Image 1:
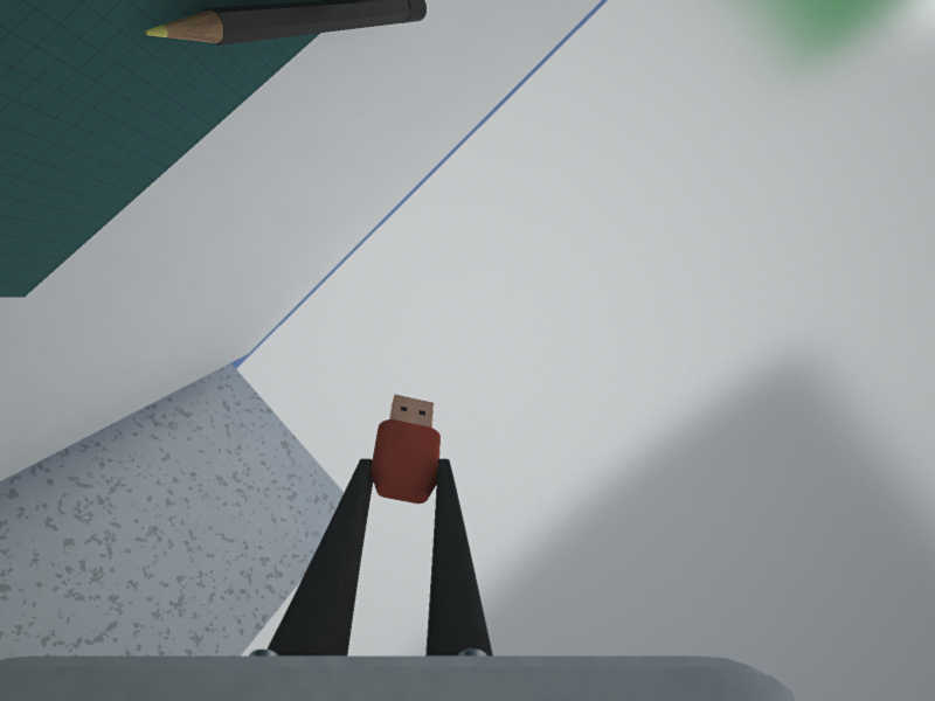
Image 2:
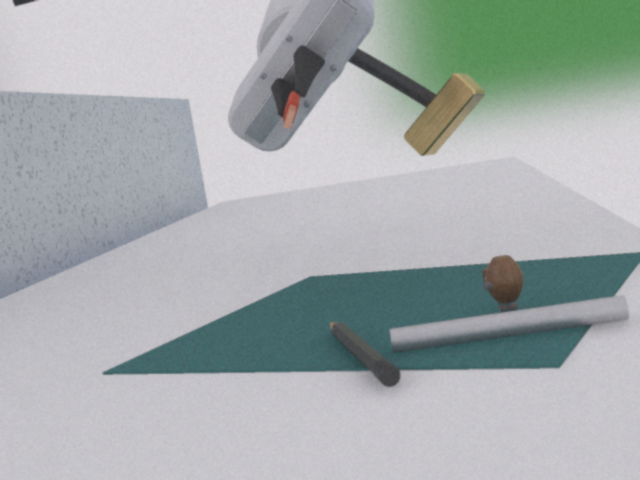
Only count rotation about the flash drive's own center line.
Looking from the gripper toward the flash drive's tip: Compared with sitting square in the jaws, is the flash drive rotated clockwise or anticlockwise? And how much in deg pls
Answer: Clockwise, 16°
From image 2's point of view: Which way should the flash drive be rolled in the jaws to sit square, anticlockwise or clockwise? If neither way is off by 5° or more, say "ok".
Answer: Clockwise
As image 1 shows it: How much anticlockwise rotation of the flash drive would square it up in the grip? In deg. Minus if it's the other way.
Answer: 16
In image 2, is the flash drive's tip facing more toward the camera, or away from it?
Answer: Toward
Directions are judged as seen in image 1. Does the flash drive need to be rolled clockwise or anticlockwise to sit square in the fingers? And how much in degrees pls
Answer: Anticlockwise, 16°
